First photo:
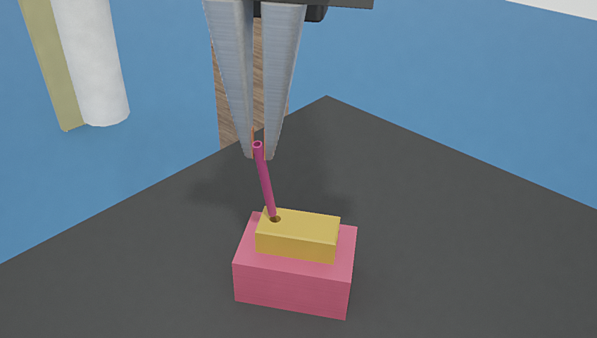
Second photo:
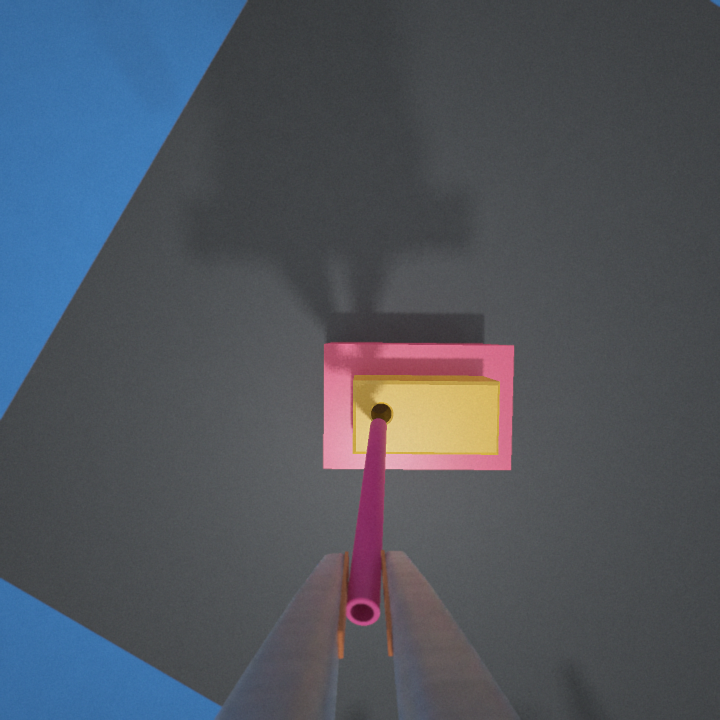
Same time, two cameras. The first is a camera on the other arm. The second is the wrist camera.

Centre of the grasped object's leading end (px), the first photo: (272, 213)
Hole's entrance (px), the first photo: (275, 218)
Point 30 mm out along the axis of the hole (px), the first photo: (275, 186)
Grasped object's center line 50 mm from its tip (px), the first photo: (262, 167)
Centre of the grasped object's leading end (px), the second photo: (378, 426)
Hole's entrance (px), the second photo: (381, 414)
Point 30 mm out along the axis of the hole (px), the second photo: (386, 435)
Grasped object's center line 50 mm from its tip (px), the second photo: (370, 523)
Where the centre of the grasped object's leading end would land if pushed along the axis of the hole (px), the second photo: (377, 421)
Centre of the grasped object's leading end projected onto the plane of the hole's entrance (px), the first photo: (272, 220)
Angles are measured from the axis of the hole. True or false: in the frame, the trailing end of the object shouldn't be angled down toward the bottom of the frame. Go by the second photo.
True
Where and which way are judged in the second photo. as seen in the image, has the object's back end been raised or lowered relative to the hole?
it's been lowered.
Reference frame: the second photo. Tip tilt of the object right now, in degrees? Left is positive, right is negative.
-5°
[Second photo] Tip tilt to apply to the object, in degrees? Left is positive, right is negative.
+5°
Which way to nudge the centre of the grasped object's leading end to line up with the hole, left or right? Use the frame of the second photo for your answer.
Right
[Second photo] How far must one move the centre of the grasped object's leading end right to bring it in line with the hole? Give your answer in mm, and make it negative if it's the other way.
1.4
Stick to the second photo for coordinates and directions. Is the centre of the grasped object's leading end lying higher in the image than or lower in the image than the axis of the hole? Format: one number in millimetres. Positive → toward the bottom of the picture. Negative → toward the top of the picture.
2.9
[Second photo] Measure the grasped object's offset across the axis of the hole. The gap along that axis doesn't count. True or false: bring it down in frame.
False
